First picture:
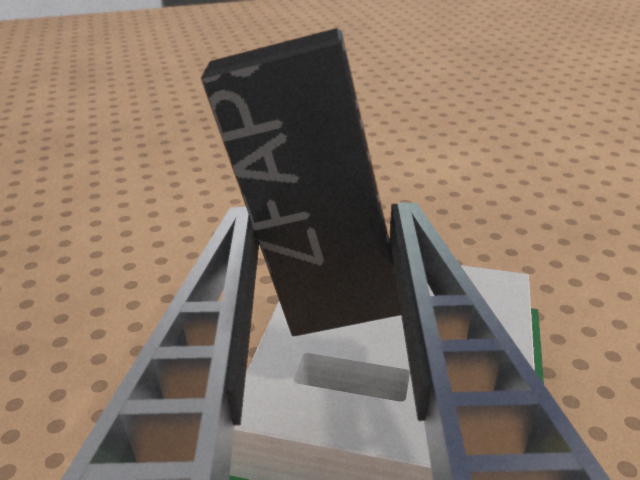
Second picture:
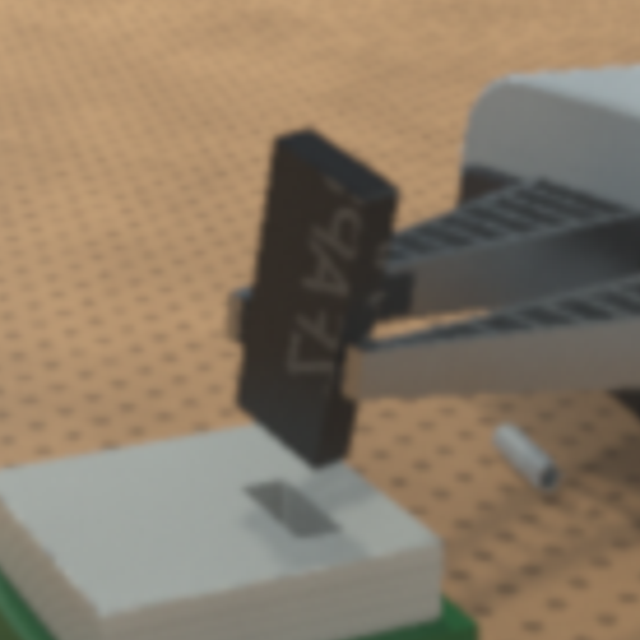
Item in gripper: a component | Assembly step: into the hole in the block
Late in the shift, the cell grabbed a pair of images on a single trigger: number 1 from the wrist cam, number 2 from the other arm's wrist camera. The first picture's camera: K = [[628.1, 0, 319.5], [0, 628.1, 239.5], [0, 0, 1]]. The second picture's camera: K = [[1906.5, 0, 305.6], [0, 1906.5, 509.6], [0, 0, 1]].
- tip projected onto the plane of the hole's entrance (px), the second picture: (288, 513)
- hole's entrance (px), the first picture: (352, 376)

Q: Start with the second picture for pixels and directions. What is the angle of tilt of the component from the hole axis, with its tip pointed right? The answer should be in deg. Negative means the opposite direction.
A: -7

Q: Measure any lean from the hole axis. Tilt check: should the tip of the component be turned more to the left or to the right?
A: right
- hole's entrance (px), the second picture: (291, 508)

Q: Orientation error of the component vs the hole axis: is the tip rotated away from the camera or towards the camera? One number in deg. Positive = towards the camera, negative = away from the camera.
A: -13

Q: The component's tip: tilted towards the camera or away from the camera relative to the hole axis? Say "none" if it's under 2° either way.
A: away
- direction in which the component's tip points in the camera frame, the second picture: [-0.14, 0.78, 0.61]
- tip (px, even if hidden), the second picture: (290, 433)
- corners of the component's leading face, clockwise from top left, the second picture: (236, 407), (267, 396), (345, 459), (314, 472)
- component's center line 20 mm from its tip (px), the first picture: (320, 220)
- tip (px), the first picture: (347, 314)

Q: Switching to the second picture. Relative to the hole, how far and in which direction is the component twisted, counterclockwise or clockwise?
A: It's twisted 14° counterclockwise.

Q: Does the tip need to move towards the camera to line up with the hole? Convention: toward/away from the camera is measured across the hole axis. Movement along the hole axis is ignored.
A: no

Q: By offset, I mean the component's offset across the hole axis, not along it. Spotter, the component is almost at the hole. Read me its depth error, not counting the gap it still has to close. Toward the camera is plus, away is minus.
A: +1.8 mm
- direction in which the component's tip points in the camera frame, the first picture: [0.24, 0.83, 0.50]
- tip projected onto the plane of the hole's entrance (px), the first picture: (346, 370)
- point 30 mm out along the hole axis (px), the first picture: (356, 246)
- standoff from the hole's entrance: 1.40 cm
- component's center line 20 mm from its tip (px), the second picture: (308, 327)
